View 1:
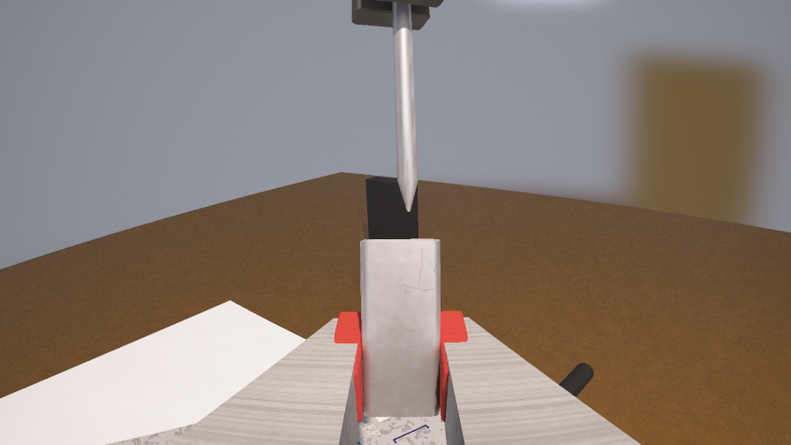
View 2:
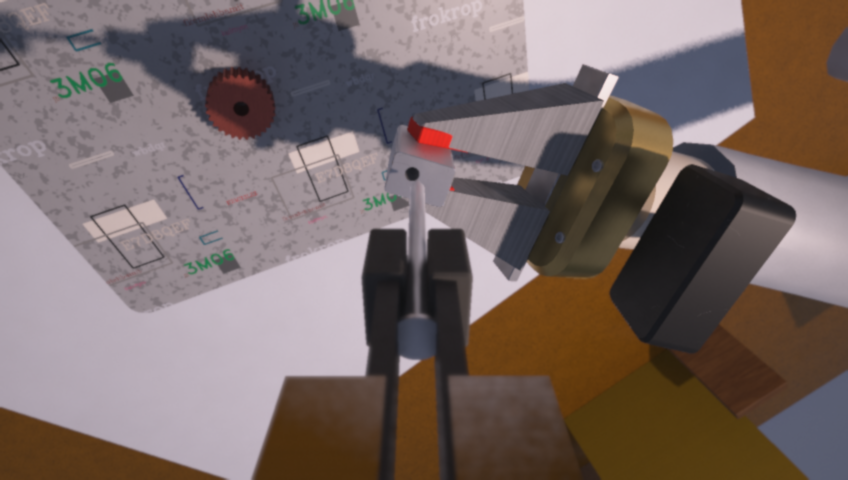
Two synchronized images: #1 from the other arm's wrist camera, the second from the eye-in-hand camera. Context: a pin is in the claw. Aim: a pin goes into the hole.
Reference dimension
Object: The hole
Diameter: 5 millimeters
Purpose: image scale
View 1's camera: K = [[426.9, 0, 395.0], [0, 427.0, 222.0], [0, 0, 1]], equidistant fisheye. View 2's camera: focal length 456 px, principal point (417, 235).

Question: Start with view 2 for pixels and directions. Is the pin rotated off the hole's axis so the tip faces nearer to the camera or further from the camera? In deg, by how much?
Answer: 1° nearer
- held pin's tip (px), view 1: (408, 211)
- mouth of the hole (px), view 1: (406, 239)
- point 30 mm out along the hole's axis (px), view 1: (405, 106)
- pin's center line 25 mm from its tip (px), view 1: (405, 100)
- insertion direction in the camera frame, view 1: [0.01, 1.00, -0.03]
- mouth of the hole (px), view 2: (412, 174)
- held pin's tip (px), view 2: (417, 180)
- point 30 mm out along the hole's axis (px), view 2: (411, 211)
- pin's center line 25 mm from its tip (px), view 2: (417, 214)
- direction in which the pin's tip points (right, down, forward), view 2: [0.00, -0.48, 0.88]
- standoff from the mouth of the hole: 6.0 mm
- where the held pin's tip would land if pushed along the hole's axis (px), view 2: (417, 174)
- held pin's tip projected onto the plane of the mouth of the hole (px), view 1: (409, 239)
